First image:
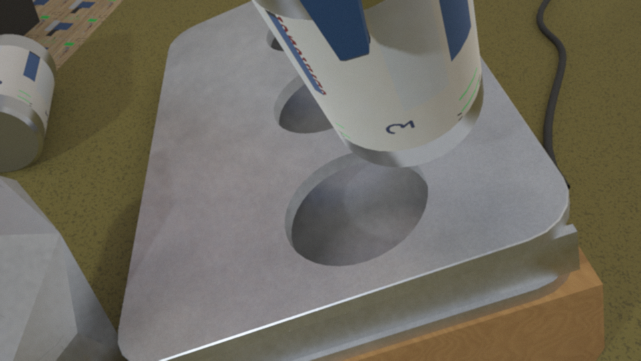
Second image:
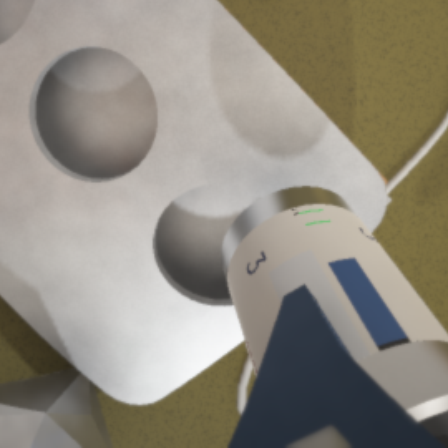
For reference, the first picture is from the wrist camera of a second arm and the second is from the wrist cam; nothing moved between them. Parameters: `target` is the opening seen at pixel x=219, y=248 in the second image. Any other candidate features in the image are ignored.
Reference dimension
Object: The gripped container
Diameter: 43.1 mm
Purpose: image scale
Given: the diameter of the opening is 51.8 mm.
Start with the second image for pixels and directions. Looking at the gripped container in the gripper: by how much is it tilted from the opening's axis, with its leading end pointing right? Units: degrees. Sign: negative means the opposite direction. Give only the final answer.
-11

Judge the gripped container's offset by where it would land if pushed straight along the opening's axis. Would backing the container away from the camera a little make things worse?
No

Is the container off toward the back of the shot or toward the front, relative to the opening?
Toward the front

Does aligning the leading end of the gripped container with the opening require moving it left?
yes

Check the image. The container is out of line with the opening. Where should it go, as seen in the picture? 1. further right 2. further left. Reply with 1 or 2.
2

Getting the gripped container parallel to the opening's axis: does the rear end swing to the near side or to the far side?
near side

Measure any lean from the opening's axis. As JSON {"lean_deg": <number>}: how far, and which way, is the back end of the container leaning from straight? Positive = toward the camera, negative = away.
{"lean_deg": -17}

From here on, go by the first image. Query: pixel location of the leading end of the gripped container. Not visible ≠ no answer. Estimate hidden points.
(406, 101)

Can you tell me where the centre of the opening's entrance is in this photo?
(353, 203)

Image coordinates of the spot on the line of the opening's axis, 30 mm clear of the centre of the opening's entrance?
(322, 140)

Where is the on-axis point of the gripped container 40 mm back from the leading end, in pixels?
(372, 10)

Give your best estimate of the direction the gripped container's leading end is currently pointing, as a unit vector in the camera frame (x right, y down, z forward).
[0.33, 0.39, 0.86]

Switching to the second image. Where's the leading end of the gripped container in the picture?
(289, 243)

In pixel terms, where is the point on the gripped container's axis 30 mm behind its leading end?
(323, 308)

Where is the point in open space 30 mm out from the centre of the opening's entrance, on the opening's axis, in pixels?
(216, 281)

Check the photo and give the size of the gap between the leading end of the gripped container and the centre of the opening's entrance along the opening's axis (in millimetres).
36 mm

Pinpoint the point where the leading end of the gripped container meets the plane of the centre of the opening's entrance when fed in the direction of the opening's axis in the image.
(280, 209)

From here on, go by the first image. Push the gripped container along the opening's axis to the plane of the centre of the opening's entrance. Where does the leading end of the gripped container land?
(433, 183)
